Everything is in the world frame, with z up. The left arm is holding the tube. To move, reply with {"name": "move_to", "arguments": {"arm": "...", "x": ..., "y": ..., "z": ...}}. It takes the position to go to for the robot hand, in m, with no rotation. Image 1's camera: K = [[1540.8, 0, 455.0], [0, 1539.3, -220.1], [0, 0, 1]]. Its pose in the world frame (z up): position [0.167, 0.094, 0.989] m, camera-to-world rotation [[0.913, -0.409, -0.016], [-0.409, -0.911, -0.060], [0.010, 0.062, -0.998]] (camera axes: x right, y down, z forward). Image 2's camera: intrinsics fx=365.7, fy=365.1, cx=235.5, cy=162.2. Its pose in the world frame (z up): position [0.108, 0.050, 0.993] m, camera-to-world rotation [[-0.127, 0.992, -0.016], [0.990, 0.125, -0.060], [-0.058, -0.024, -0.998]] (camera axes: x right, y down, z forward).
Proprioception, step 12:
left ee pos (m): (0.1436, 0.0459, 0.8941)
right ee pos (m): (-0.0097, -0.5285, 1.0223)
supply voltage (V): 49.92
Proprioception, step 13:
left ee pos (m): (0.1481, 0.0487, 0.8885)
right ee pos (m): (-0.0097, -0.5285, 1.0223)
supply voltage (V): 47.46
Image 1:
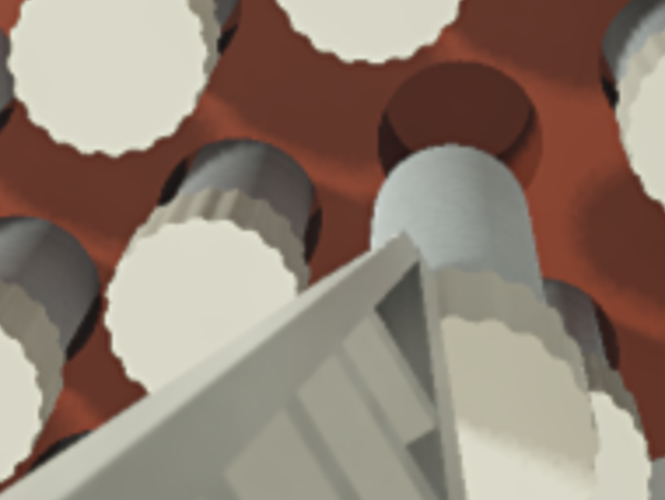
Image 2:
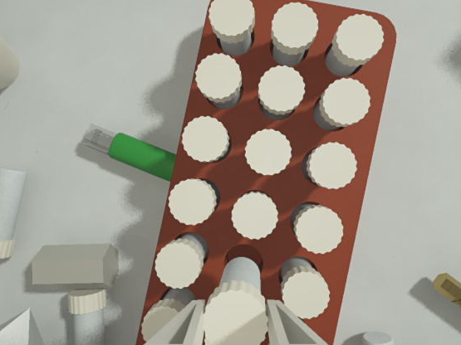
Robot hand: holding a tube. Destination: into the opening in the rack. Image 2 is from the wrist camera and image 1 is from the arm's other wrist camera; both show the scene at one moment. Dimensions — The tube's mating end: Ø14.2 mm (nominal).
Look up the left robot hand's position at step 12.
(0.1436, 0.0459, 0.8941)
